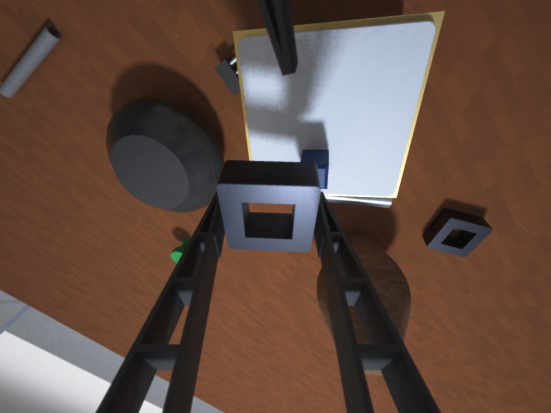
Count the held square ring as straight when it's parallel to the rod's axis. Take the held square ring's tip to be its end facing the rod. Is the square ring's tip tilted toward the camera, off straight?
Yes.
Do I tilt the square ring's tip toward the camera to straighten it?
No.
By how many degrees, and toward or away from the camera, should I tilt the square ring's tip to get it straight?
6 degrees, away from the camera.
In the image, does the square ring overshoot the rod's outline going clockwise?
Yes.
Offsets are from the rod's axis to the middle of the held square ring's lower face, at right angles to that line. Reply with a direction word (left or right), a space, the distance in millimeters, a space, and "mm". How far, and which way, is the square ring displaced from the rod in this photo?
left 20 mm
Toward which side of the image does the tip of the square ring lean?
Left
